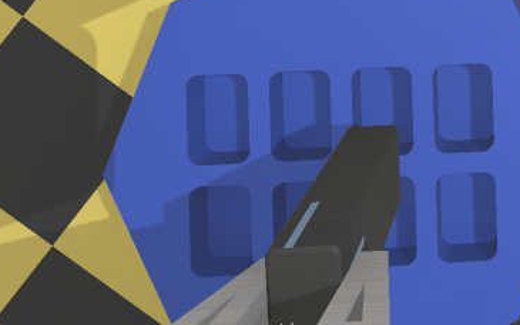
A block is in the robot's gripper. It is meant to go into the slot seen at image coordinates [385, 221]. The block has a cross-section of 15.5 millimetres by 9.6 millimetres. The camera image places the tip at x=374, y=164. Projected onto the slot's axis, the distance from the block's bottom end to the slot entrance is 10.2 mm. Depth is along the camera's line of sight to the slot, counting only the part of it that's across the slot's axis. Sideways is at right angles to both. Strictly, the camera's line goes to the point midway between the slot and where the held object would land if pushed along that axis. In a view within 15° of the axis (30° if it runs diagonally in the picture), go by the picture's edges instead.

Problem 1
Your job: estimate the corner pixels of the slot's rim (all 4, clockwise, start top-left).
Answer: x=354, y=178, x=414, y=175, x=417, y=264, x=356, y=268

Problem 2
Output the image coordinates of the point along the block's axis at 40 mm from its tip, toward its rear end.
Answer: x=311, y=293

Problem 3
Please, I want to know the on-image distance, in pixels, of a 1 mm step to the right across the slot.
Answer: 4.9

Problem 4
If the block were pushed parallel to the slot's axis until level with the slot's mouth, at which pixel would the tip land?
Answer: x=384, y=146

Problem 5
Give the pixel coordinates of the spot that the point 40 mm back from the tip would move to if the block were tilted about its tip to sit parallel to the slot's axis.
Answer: x=311, y=274

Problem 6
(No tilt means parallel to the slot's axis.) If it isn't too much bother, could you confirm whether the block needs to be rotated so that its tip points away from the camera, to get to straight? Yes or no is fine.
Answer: Yes

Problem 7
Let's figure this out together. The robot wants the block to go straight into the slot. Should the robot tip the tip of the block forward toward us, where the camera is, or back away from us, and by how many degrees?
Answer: Back away from us, 3 degrees.

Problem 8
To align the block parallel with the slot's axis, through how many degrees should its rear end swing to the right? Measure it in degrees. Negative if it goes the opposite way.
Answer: -2

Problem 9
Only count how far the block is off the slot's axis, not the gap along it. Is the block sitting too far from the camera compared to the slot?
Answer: No

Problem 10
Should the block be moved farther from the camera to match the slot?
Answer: Yes

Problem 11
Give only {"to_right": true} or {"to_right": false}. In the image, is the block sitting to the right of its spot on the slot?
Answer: {"to_right": false}

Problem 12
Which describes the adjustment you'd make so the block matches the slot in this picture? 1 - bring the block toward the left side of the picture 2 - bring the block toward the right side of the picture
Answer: 2
